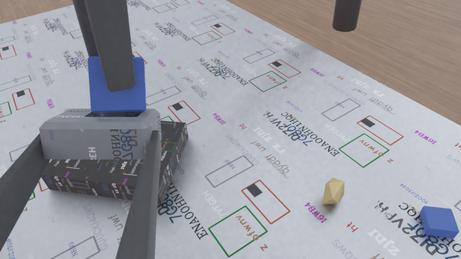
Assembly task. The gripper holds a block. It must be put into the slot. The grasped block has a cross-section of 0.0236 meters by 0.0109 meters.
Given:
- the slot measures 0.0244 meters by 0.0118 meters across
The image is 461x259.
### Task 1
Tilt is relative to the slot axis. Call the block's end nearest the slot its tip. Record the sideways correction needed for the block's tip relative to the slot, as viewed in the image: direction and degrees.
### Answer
Right, 2.5°
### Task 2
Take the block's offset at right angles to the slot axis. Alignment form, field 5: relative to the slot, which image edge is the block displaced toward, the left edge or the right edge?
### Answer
Right edge
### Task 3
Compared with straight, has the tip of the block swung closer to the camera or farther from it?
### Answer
closer
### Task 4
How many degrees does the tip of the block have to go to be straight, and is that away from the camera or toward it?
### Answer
8.6°, away from the camera
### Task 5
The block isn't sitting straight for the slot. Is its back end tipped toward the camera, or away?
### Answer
Away
